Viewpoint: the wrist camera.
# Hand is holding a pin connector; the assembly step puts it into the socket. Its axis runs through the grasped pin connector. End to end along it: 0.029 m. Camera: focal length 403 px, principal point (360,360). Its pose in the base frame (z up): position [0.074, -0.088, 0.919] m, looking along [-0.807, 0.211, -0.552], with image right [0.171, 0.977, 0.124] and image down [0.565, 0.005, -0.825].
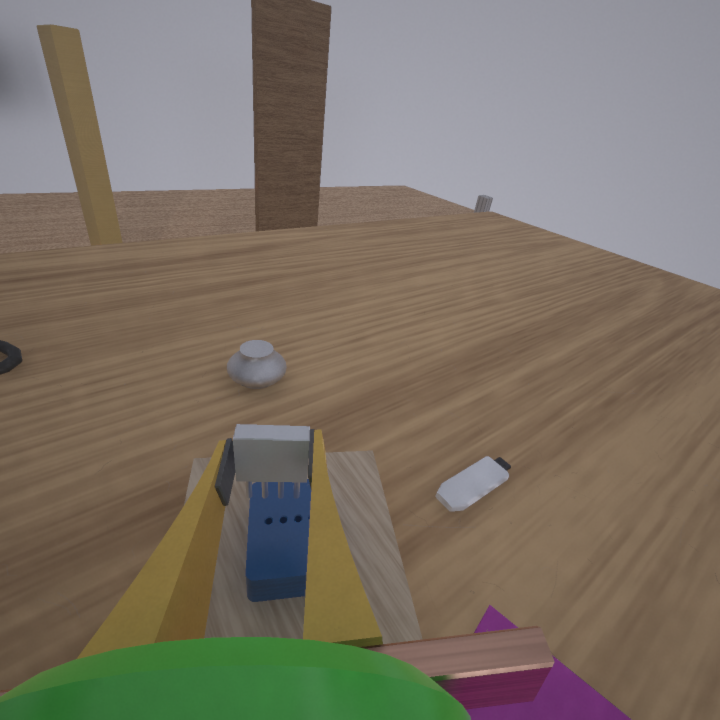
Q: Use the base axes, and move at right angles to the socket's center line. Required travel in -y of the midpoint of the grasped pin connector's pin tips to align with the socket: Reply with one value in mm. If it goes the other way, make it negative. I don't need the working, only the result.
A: -6
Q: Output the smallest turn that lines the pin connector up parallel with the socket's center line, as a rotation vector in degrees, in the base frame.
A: [-1, 0, 0]
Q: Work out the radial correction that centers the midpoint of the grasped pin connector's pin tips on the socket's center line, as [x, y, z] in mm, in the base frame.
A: [-0.8, 6.2, 0.0]
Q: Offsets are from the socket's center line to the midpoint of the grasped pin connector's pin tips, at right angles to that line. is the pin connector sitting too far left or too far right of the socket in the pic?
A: too far left
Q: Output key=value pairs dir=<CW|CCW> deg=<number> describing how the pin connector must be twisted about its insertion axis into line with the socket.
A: dir=CCW deg=5
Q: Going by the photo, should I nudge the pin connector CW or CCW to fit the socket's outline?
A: Nudge it 5° CCW.
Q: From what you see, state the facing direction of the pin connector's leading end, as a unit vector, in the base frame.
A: [0.00, 0.01, -1.00]
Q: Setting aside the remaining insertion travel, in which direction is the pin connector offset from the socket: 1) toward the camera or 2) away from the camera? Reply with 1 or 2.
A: 1
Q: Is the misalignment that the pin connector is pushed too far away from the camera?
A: No
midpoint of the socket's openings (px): (290,518)
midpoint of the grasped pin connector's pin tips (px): (273,495)
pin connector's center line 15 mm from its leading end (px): (272,464)
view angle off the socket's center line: 34°
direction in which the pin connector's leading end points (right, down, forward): [-0.11, 0.83, 0.55]
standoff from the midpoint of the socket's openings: 14 mm
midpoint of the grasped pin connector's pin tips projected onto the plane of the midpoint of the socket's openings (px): (272,522)
